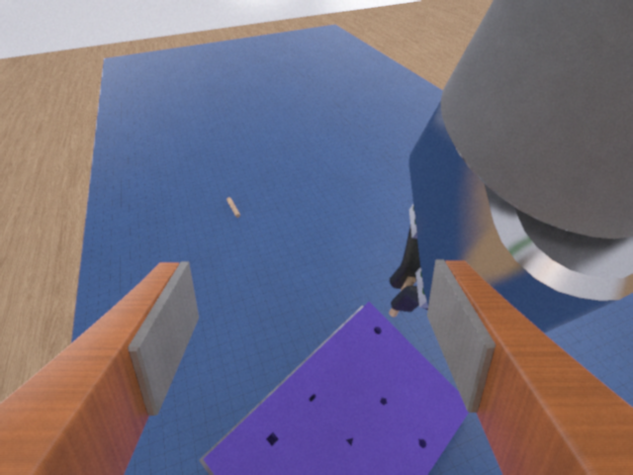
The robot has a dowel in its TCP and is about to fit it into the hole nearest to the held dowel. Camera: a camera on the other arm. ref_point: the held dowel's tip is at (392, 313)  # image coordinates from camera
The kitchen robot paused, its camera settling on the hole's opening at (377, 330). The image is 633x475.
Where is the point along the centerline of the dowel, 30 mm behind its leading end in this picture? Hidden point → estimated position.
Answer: (410, 280)
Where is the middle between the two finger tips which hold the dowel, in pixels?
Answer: (399, 295)
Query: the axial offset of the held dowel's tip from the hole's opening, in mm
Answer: 22.9 mm
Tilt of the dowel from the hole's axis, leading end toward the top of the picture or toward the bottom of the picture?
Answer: down
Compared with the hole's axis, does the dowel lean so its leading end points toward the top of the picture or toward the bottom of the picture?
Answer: down
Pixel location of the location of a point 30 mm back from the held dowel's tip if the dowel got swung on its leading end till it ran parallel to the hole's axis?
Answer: (413, 293)
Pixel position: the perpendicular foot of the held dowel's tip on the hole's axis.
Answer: (390, 317)
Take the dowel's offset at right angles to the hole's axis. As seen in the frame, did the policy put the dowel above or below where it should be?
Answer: Above
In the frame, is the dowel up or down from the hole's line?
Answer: It's up from the line in the frame.
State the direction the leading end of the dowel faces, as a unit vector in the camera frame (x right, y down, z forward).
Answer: [-0.20, 0.74, 0.65]
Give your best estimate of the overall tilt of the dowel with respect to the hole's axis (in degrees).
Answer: 15.4°
